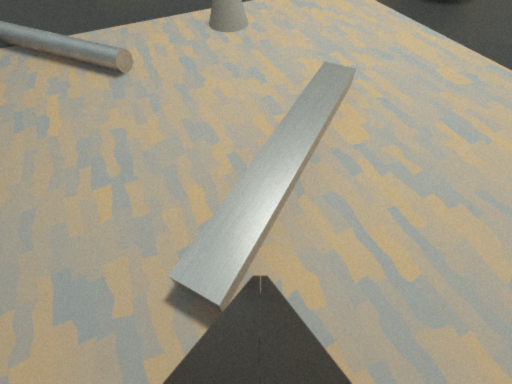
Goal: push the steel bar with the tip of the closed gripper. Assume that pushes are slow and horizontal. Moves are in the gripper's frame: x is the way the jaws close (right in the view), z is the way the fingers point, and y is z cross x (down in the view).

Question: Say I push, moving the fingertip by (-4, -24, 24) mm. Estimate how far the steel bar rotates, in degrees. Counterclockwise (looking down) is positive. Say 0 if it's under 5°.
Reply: -7
